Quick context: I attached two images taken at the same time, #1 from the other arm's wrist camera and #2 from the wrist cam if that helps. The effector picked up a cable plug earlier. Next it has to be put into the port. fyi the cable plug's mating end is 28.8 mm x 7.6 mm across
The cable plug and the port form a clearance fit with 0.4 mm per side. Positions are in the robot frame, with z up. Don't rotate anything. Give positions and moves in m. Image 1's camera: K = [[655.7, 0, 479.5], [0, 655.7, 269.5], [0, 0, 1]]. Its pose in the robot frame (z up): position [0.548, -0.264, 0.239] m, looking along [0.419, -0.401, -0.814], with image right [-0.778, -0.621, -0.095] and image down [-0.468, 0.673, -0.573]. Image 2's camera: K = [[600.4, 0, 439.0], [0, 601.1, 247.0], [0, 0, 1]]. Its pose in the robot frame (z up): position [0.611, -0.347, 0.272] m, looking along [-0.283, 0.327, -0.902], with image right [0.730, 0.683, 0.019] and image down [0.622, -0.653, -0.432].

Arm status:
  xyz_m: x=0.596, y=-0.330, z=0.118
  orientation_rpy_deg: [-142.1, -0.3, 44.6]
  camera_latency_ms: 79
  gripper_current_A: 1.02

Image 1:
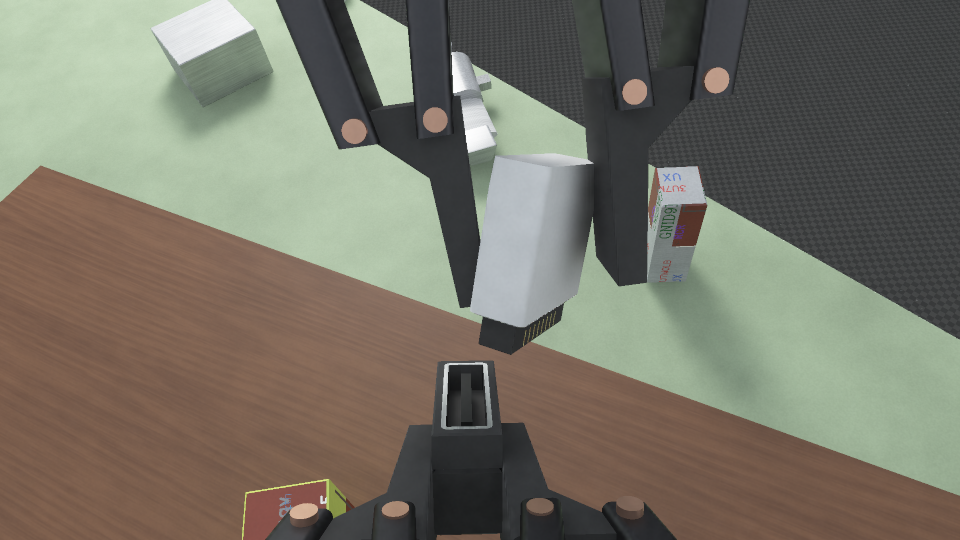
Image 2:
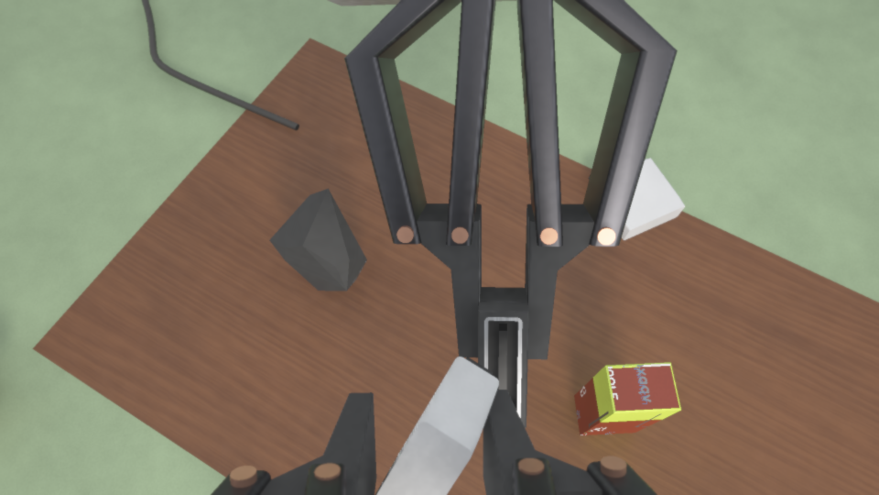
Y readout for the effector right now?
-0.330
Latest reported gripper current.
1.02 A
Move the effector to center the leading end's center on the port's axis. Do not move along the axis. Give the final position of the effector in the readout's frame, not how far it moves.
x=0.603, y=-0.319, z=0.122
